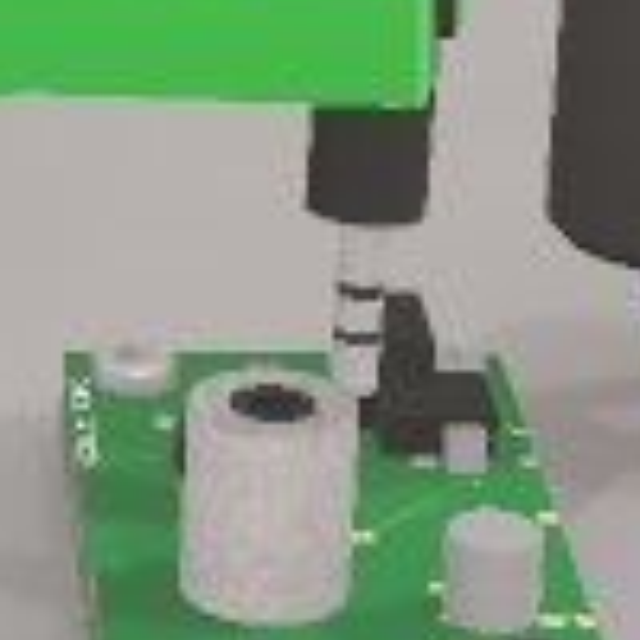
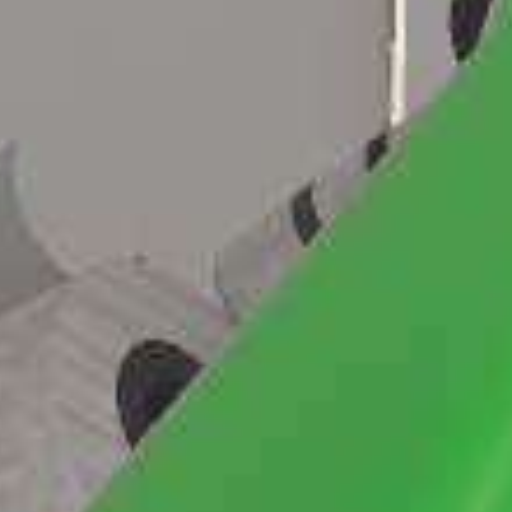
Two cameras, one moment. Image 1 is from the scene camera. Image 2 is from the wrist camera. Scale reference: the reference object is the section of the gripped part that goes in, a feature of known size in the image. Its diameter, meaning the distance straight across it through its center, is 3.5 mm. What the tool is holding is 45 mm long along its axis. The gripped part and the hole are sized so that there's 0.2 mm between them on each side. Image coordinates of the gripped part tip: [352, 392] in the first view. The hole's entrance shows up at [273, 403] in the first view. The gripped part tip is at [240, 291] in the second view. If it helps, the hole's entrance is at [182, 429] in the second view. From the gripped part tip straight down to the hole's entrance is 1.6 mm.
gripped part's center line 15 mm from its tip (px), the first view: [366, 196]
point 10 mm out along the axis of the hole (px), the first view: [279, 279]
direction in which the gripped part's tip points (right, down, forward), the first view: [-0.04, 0.97, 0.25]
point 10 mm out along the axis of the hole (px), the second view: [421, 300]
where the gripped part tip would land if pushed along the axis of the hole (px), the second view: [205, 310]
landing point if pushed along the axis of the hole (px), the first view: [351, 412]

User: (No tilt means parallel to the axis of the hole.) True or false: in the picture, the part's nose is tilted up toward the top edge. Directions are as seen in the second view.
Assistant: False

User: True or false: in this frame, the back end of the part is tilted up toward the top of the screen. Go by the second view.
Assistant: True

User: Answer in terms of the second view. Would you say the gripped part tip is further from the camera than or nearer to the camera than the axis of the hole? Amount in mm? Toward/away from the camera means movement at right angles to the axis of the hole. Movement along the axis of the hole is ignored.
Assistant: 5 mm further

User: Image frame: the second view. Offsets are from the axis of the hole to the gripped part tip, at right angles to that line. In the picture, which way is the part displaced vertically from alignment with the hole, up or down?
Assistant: Up

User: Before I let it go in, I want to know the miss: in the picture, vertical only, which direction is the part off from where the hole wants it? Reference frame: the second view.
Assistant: Up
